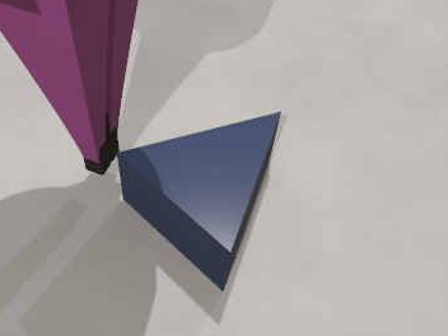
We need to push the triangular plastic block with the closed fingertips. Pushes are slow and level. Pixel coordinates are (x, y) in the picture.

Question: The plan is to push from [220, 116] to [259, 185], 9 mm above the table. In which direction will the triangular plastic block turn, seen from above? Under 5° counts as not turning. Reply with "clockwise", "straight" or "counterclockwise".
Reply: clockwise
